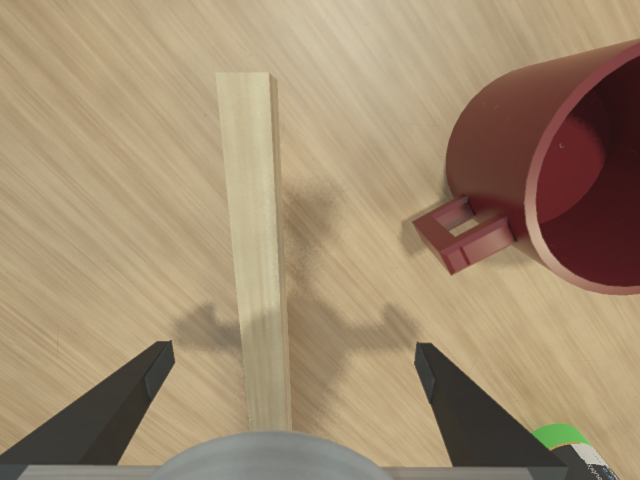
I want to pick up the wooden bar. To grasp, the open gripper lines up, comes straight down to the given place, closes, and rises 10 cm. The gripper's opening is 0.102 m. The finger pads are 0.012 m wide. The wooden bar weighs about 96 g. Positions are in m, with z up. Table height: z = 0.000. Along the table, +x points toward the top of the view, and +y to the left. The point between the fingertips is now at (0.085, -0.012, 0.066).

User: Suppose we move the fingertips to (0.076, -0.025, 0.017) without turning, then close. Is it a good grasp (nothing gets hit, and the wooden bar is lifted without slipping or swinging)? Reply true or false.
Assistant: true

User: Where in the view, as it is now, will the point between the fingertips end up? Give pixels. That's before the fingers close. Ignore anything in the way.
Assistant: (323, 308)

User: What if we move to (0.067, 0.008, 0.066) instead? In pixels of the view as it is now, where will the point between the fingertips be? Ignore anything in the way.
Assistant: (250, 386)

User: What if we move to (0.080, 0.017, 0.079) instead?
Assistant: (218, 383)

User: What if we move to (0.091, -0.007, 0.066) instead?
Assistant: (282, 339)
